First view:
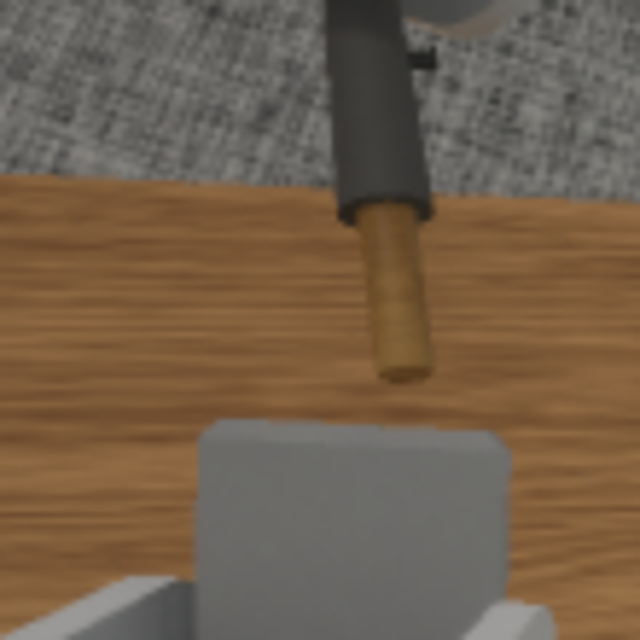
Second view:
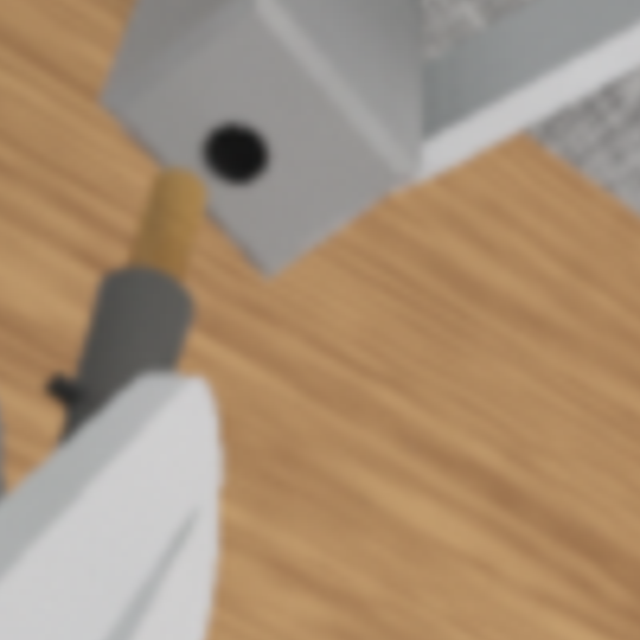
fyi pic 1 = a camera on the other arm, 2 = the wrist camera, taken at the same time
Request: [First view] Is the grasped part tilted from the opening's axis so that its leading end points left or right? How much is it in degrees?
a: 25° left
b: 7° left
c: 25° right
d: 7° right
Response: d
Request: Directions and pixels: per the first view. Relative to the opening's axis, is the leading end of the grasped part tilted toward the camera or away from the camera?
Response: Toward
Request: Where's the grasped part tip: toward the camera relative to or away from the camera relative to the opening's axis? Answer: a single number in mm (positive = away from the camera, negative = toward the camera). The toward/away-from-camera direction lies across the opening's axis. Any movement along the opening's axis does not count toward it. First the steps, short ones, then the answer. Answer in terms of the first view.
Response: The first view: leading end at (405, 374), opening at (377, 426)
The second view: leading end at (180, 187), opening at (236, 154)
Let g be the gap along the axis, d the offset away from the first view's camera, and s the offset to the right in the first view
s ≈ 2.1 mm
In the first view it looks 4.3 mm out along the axis: 1.0 g = 4.3
In the second view it looks 3.9 mm out along the axis: 0.41 g + 0.77 d - 0.49 s = 3.9
Solving: g = 4.3 mm, d = 4.1 mm
So: 4.1
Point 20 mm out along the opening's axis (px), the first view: (382, 171)
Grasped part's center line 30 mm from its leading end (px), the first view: (364, 33)
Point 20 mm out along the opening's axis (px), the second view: (214, 258)
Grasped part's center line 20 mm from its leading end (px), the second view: (130, 354)
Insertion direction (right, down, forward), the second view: [-0.10, -0.54, 0.84]
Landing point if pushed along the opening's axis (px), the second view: (185, 167)
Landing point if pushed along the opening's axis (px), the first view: (404, 427)
